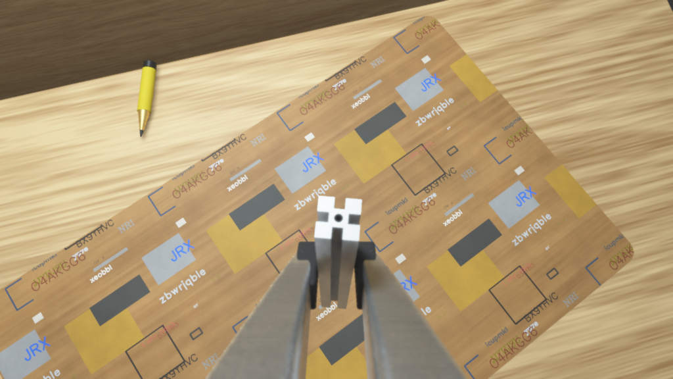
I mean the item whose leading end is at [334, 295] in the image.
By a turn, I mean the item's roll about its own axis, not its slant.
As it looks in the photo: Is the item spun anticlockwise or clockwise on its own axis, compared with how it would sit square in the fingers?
Clockwise
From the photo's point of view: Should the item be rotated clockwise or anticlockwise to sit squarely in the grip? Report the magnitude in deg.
5 deg anticlockwise
